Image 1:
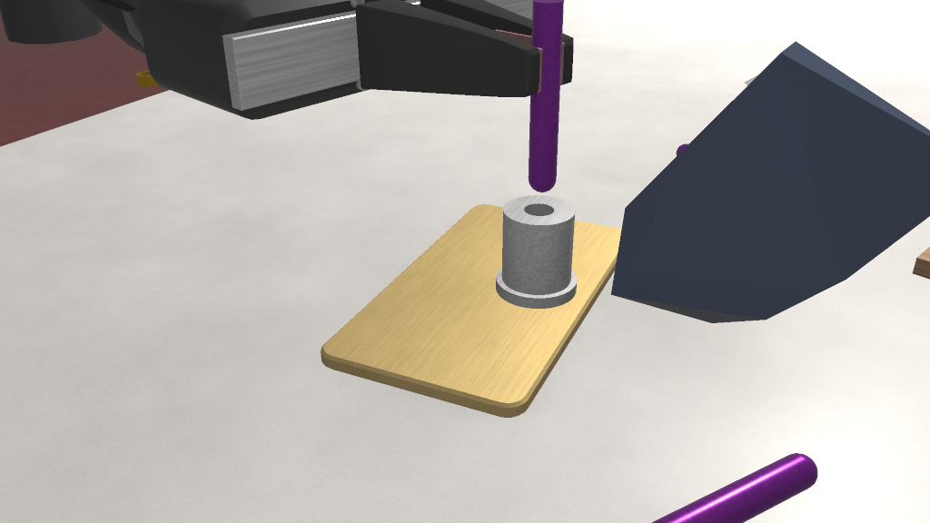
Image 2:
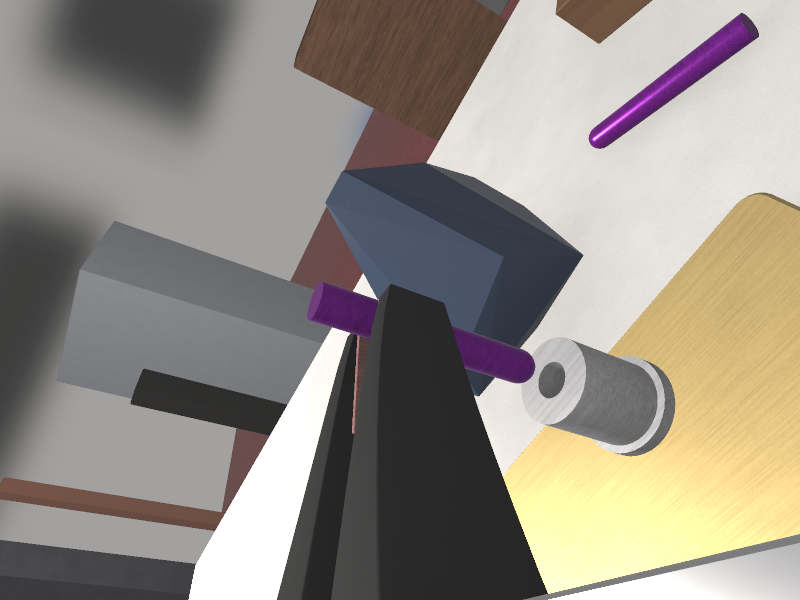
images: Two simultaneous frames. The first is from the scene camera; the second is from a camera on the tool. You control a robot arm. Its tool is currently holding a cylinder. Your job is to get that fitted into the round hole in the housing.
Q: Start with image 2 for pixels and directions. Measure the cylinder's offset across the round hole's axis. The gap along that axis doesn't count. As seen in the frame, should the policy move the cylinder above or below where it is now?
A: Below
